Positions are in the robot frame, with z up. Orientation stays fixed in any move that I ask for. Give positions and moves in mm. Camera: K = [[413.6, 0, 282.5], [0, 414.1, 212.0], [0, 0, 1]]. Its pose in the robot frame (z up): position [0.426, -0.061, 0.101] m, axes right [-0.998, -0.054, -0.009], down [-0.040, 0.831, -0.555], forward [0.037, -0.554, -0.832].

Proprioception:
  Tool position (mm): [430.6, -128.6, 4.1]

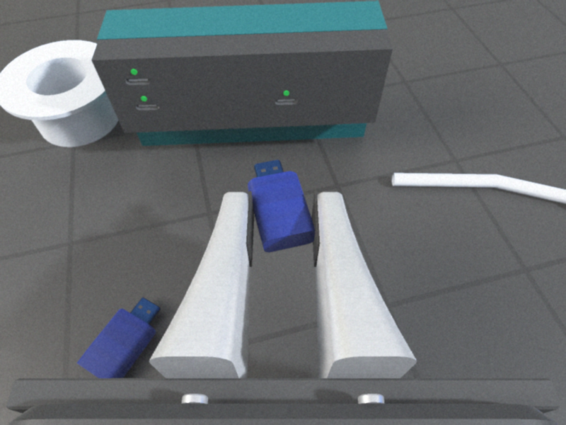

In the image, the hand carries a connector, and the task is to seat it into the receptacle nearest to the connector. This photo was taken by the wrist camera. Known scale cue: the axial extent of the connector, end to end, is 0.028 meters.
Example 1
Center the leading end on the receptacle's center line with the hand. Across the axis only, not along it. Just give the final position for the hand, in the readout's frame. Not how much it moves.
[422.7, -129.4, -8.6]
